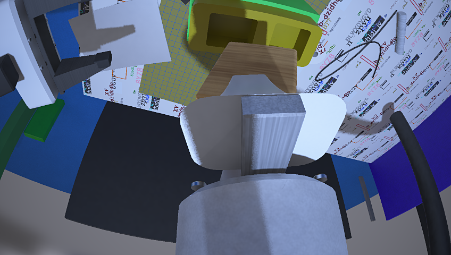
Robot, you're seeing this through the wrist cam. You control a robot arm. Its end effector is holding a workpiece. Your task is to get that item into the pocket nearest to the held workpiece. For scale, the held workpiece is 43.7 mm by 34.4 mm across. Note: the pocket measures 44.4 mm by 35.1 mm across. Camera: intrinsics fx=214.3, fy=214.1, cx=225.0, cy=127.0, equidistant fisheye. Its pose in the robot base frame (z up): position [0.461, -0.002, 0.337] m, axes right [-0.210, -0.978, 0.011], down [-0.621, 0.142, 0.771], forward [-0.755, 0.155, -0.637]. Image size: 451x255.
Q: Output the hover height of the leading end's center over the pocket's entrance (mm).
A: 71.4 mm
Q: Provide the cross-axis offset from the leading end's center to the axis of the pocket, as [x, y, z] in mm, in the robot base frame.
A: [-4.5, 18.6, 0.0]
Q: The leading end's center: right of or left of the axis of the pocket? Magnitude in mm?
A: Right, 18.5 mm
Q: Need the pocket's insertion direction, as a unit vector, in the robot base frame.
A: [0.00, 0.00, -1.00]
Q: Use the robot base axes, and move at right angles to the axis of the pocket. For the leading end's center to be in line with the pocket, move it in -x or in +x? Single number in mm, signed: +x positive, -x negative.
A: -4.5
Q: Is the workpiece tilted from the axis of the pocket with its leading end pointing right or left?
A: Right
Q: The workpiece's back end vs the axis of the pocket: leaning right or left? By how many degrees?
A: Left, 15.7 degrees
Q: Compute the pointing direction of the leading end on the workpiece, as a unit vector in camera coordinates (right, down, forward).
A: [0.27, -0.72, 0.64]
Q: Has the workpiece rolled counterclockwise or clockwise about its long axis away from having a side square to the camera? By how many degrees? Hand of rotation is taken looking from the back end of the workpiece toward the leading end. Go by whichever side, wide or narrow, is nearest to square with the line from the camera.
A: Counterclockwise, 10.5 degrees
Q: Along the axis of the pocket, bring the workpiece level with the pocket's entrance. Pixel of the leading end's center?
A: (250, 25)
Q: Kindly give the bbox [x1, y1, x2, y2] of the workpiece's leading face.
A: [229, 42, 296, 91]
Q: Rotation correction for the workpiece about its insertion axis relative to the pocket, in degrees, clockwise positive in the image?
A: +12.3
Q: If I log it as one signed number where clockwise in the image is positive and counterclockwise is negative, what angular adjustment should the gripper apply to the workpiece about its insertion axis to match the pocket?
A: 12.3°
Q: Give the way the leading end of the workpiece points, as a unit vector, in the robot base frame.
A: [-0.10, -0.27, -0.96]
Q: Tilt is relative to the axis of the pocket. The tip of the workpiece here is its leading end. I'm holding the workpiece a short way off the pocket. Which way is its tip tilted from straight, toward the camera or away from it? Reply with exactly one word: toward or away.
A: away
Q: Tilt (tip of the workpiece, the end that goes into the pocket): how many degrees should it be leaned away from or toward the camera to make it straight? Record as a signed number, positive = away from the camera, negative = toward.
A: -5.6°
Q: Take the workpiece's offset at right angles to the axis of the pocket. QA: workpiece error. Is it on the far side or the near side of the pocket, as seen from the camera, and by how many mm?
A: Near side, 4.9 mm
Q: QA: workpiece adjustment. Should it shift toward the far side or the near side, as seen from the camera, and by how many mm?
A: Far side, 4.9 mm
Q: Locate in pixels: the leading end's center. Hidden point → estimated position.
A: (261, 67)
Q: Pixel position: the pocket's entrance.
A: (231, 32)
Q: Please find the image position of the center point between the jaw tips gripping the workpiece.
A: (248, 108)
